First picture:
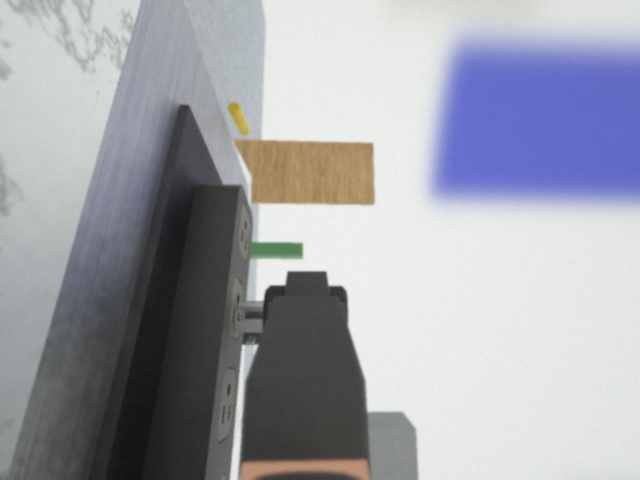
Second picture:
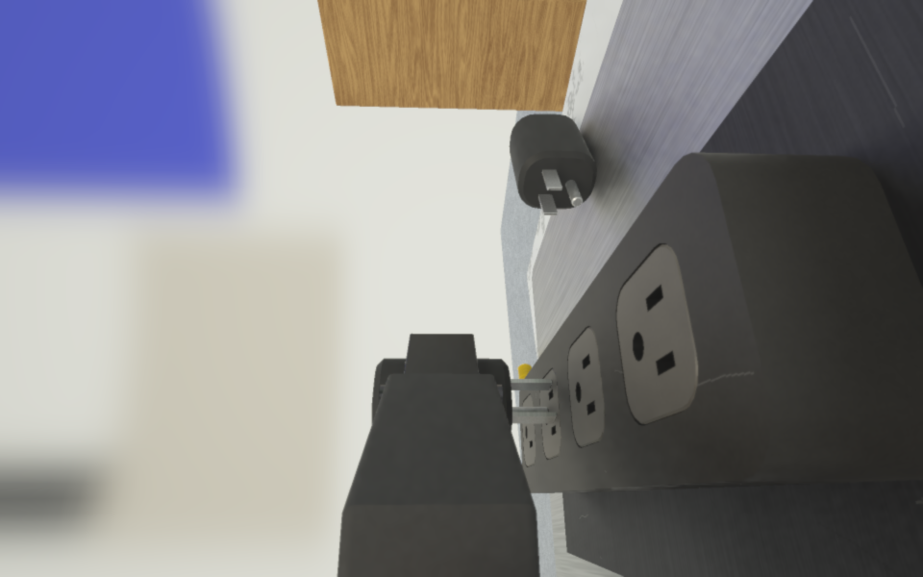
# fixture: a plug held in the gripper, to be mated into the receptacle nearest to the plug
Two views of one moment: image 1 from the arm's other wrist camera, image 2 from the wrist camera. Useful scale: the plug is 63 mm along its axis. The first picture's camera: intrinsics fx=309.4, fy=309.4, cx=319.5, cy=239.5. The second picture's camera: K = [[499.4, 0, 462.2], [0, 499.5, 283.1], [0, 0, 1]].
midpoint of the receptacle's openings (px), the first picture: (237, 308)
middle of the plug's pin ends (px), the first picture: (237, 316)
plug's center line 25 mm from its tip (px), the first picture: (280, 316)
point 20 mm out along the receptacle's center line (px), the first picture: (271, 308)
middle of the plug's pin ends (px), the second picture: (550, 406)
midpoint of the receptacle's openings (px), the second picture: (549, 414)
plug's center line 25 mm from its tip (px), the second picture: (483, 406)
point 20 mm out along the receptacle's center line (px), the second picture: (496, 414)
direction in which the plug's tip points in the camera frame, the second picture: [1.00, 0.01, 0.04]
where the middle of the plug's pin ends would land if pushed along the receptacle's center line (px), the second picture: (551, 406)
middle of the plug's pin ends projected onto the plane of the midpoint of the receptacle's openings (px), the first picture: (237, 316)
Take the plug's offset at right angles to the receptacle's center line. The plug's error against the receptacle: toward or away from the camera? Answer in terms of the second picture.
Toward
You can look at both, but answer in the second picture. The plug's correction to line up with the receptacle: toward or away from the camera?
Away
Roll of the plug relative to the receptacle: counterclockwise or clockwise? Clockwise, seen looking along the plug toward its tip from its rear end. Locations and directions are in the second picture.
counterclockwise
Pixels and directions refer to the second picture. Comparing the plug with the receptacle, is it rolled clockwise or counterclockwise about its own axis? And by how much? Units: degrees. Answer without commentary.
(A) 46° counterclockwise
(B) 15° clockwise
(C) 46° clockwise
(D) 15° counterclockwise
D
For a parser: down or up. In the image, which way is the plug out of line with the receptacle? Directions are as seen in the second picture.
up
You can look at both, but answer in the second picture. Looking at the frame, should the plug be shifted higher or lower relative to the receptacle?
Lower
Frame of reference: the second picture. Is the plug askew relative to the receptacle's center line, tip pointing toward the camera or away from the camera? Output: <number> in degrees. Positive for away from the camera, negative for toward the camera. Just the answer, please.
0
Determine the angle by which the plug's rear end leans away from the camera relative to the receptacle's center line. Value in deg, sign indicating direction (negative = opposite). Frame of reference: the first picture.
0
